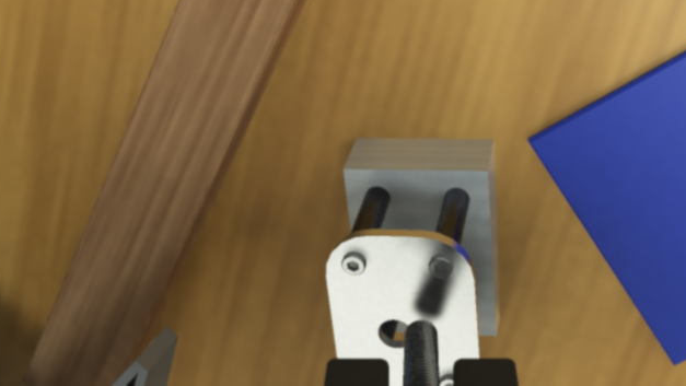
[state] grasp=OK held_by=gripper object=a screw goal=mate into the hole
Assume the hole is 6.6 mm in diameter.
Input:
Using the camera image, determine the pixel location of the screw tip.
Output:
(421, 334)
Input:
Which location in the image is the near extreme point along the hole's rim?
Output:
(399, 320)
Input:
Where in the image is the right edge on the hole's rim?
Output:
(413, 338)
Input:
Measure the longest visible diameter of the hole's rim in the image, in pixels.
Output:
36 px
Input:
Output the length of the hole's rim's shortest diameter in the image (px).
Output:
28 px
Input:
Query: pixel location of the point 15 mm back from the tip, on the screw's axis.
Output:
(421, 376)
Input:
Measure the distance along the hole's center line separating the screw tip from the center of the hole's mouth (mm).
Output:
3.4 mm
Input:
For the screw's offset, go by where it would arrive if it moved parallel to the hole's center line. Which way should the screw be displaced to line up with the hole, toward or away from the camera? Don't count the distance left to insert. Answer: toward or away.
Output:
away
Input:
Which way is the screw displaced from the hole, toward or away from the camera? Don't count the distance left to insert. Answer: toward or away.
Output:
toward
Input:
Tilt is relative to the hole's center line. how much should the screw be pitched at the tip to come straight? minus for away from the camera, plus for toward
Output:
+15°
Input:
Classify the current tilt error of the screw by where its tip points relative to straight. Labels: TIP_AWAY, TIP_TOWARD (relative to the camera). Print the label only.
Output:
TIP_AWAY
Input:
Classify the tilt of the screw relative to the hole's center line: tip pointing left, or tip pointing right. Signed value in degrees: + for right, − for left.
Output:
-6
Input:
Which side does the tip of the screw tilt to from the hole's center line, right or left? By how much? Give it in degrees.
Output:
left, 6°
